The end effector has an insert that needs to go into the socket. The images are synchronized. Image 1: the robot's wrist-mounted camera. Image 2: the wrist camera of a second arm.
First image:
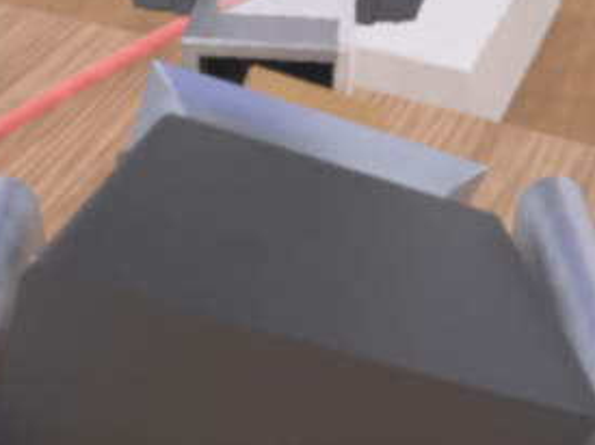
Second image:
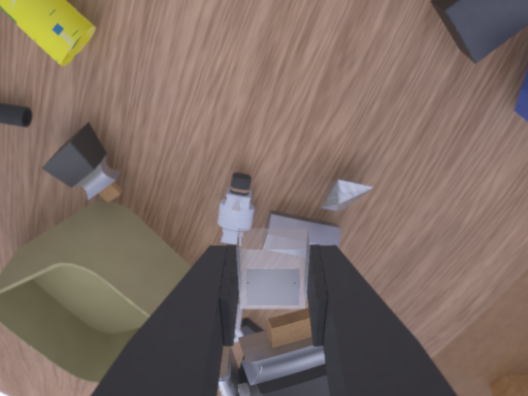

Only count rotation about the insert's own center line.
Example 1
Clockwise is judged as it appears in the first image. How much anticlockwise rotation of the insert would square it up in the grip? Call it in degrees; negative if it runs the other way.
18
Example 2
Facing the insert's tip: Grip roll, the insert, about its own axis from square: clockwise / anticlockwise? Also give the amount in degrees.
anticlockwise, 18°
